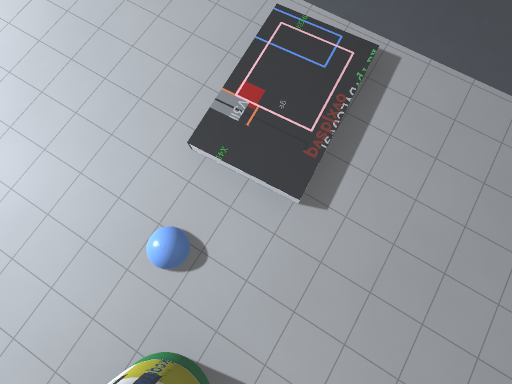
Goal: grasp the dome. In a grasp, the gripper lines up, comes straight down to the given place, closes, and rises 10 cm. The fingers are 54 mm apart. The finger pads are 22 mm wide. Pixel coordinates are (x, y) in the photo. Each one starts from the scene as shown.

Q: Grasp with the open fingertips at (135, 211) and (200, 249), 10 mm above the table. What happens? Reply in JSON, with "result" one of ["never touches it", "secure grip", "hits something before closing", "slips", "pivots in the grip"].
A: {"result": "slips"}

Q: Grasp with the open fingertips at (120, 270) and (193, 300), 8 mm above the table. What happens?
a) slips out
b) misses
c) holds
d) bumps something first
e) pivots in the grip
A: b
